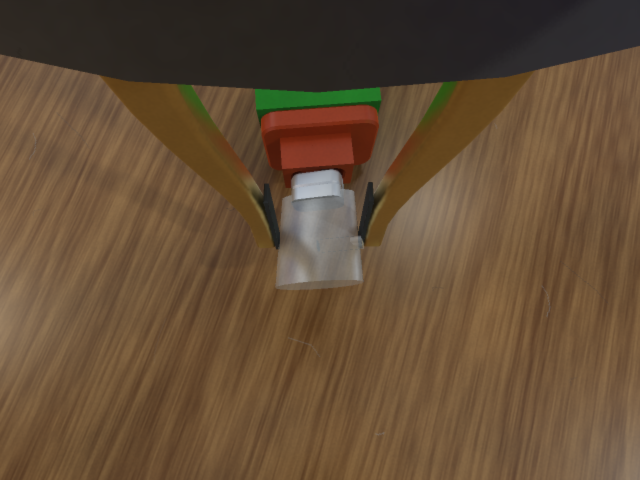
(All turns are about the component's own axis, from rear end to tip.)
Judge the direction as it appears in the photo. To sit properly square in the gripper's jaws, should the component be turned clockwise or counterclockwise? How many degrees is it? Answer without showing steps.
clockwise, 13 degrees
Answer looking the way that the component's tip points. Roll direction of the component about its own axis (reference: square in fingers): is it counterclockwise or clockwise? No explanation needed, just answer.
counterclockwise
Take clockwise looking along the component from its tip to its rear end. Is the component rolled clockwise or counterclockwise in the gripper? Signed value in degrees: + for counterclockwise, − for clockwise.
-13
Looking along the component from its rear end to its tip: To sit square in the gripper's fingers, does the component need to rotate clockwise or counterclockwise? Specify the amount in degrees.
clockwise, 13 degrees
